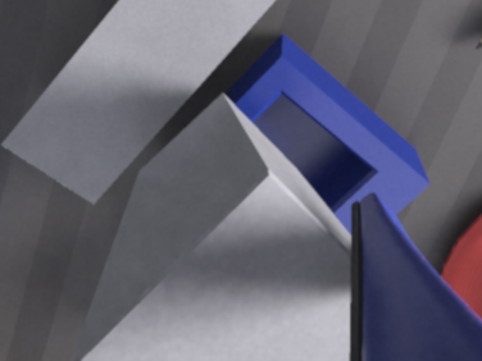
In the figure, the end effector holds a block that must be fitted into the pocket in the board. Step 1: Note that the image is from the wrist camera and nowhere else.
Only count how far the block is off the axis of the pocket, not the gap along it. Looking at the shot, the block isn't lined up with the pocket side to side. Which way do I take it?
Right
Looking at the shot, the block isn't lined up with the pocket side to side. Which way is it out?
Left
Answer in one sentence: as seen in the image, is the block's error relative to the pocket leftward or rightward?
Its error is leftward.
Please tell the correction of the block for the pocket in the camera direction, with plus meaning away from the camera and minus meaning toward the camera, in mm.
+7 mm
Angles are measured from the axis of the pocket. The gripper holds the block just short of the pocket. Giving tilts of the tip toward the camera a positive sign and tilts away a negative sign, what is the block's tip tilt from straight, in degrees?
-18°
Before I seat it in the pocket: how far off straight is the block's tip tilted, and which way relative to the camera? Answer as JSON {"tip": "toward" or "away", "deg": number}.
{"tip": "away", "deg": 18}
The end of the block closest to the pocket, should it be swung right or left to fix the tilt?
It should be swung right.
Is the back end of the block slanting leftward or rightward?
It slants rightward.
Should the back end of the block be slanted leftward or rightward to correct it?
It should be slanted leftward.
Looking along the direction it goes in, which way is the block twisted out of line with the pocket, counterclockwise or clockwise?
It's twisted 6° clockwise out of line.
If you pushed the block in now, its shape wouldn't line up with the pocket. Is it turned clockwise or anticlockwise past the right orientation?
It's turned clockwise past it.
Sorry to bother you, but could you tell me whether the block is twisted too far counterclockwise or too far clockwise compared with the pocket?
Clockwise
